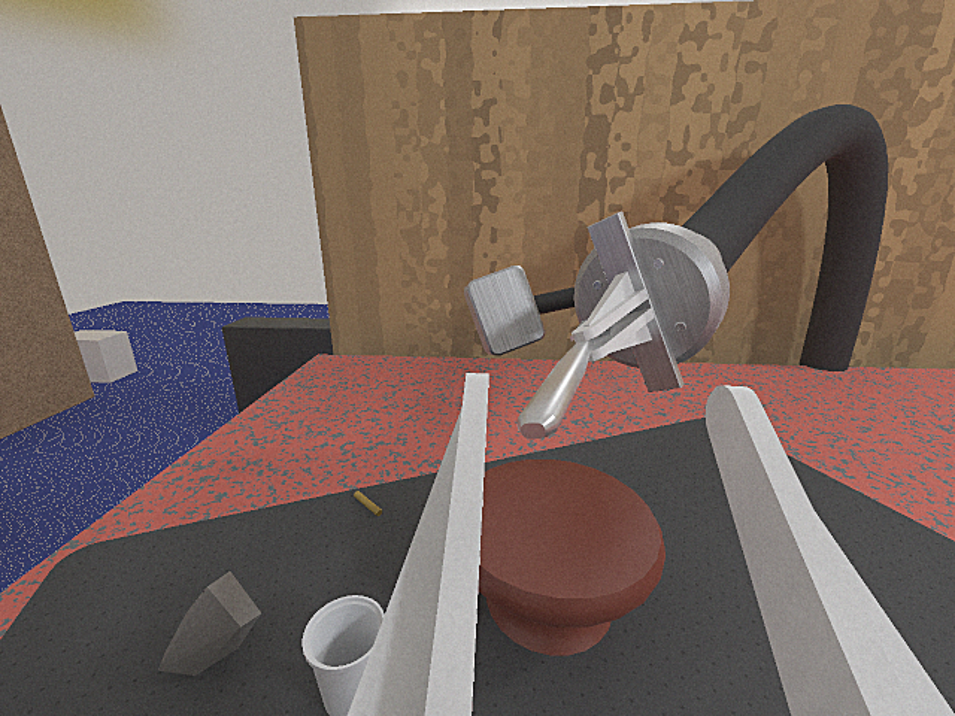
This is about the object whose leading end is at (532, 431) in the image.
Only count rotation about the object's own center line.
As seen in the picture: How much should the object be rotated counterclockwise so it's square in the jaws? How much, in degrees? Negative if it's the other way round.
10
